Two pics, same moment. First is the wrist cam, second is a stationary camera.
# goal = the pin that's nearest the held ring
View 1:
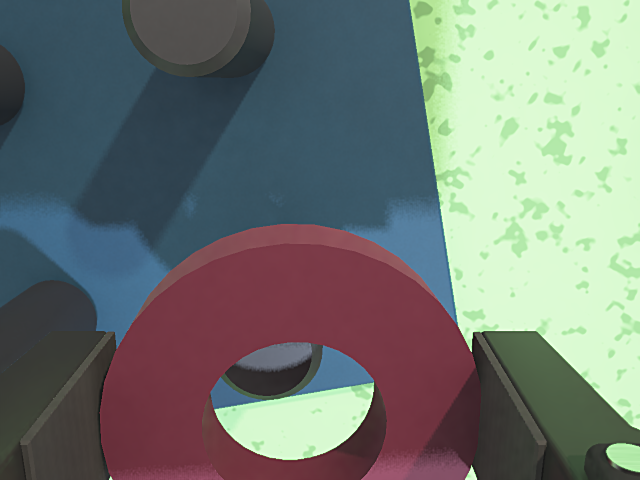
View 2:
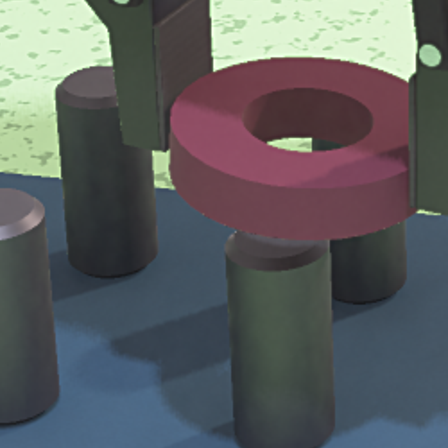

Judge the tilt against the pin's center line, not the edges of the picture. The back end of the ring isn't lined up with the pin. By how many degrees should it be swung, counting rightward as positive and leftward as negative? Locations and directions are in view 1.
-5°
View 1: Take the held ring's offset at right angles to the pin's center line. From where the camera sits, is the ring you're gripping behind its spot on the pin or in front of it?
In front
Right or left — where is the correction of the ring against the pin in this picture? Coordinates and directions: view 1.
Left
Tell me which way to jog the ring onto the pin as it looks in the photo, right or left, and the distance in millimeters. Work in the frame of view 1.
Left, 5.9 millimeters
